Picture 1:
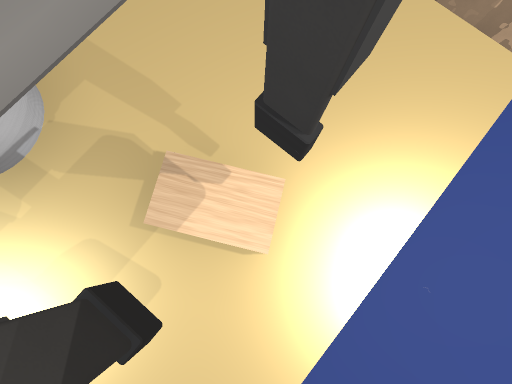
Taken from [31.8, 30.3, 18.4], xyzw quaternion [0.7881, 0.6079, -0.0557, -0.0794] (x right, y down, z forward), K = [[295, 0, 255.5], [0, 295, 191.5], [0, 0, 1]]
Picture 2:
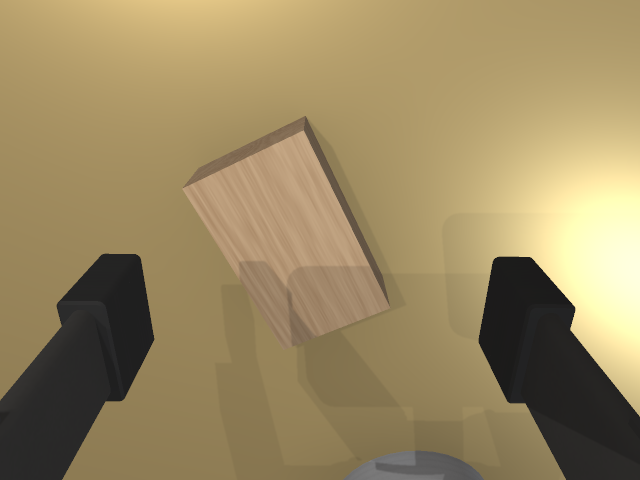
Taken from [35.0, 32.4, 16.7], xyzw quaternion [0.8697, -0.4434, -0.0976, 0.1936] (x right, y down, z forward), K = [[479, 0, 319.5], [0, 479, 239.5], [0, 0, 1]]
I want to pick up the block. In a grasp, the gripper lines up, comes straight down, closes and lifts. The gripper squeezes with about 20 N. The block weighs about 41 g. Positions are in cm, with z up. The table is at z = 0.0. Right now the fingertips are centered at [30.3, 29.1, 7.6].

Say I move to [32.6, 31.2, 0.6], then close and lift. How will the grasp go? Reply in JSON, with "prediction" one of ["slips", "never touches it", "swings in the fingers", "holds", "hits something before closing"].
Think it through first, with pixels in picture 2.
Open fingertips: [192, 103] and [420, 105]
Their height above the table: 0.6 cm
Way in: clear.
The fingers overlap it by 1.7 cm from their tips.
They meet a corner or a slope.
That's too steep for friction to hold.
Answer: {"prediction": "slips"}

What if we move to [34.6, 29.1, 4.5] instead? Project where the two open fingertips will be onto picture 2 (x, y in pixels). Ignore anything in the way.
[269, 113] and [568, 116]

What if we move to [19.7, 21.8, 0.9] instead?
[229, 459] and [391, 459]

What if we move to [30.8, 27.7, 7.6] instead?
[214, 312] and [545, 315]

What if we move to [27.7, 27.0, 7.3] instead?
[178, 401] and [467, 403]
